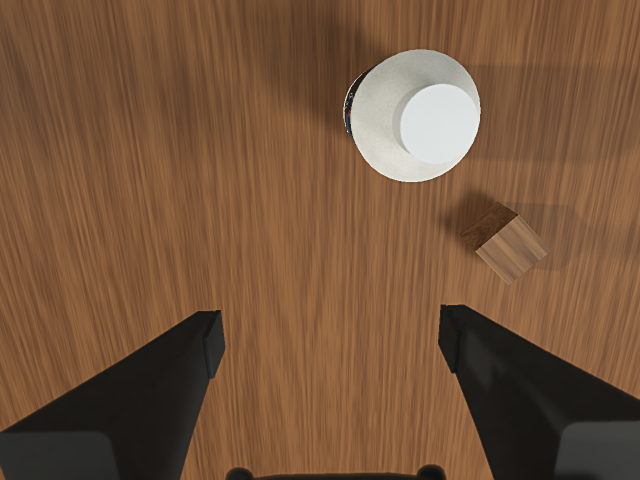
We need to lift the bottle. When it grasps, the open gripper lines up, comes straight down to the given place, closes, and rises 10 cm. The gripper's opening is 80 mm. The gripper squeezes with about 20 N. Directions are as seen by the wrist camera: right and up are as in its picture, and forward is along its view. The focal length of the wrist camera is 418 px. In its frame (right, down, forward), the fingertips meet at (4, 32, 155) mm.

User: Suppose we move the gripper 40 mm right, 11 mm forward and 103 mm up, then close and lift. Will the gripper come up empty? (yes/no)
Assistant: yes

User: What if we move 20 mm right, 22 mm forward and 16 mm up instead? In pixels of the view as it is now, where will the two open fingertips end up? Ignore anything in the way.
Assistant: (281, 280) and (470, 275)

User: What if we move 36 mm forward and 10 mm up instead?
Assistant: (241, 289) and (416, 285)

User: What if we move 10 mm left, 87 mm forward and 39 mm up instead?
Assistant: (241, 229) and (379, 226)

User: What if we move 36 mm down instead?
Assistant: (223, 425) and (438, 421)

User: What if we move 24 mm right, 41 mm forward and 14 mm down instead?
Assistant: (294, 340) and (465, 336)

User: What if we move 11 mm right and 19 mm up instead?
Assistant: (252, 278) and (468, 272)

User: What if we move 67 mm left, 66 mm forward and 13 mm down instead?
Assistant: (127, 327) and (277, 323)

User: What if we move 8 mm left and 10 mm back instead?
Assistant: (193, 335) and (422, 329)
